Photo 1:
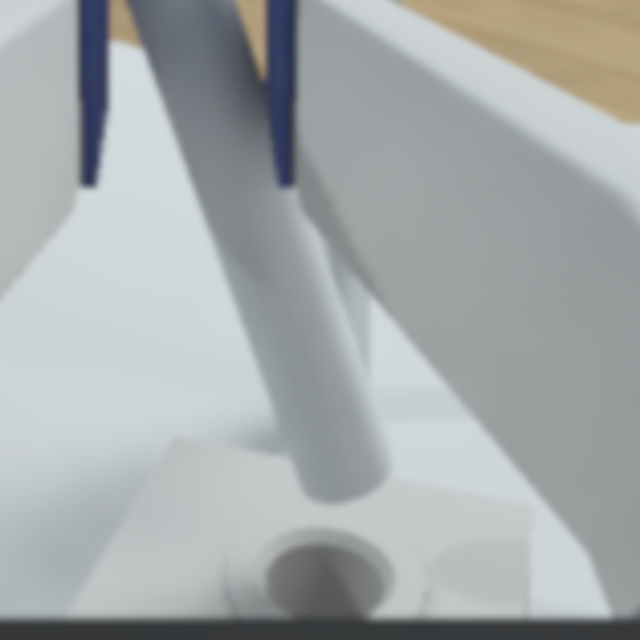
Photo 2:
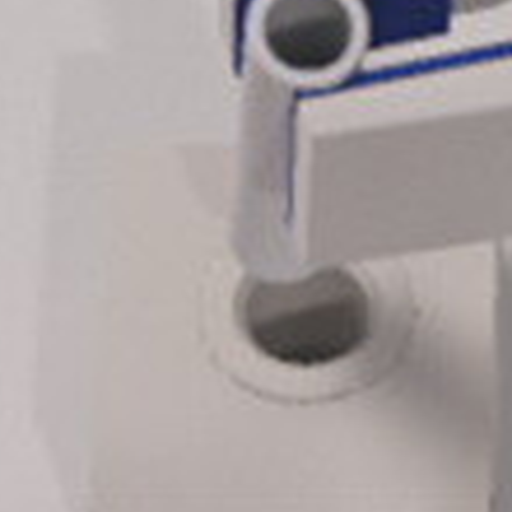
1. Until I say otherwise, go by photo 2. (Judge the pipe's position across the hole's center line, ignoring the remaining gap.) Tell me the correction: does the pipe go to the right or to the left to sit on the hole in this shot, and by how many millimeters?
To the right, 2.1 millimeters
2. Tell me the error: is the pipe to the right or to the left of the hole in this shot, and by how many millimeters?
To the left, 2.1 millimeters
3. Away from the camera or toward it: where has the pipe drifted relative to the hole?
Away from it
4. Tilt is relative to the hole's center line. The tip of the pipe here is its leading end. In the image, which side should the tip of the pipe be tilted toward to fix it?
Right
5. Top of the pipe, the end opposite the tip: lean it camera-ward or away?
Away
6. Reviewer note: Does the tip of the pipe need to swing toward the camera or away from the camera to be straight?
The tip needs to swing 19° toward the camera.
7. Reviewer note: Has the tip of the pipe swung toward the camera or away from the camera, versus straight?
The tip has swung 19° away from the camera.
